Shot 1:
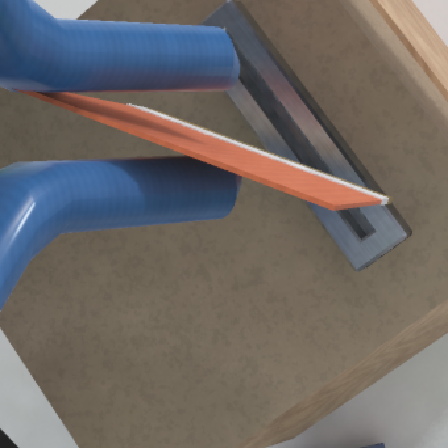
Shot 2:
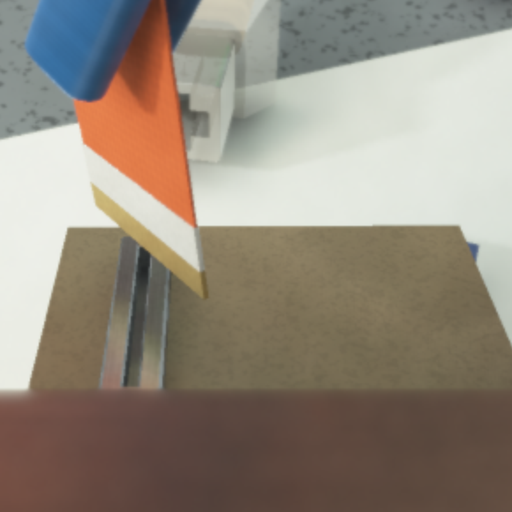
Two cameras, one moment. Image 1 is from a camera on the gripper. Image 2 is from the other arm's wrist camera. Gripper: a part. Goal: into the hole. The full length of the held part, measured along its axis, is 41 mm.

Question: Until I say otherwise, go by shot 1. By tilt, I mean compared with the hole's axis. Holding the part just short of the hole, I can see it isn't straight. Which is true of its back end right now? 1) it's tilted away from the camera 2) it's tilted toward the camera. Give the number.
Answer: 2
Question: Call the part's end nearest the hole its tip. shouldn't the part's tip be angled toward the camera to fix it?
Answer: yes
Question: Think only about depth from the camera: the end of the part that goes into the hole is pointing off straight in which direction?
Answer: Away from the camera
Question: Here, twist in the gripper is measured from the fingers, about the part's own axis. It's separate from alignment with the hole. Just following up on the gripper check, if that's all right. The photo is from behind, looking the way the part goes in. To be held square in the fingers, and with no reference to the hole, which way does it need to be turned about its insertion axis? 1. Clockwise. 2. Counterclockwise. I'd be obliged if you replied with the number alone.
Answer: 2
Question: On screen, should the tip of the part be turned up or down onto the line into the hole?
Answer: up
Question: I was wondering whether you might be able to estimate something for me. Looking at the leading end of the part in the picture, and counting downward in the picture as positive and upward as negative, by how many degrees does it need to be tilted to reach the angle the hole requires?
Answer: -3°
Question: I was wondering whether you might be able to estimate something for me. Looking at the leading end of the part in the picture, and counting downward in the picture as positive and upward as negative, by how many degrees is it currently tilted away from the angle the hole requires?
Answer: +3°
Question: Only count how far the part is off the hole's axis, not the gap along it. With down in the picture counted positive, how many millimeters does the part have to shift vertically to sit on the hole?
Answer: -2 mm
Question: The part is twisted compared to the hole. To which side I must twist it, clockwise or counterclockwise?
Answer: Clockwise
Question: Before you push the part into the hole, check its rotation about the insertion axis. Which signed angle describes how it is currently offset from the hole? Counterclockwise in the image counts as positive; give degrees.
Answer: +33°
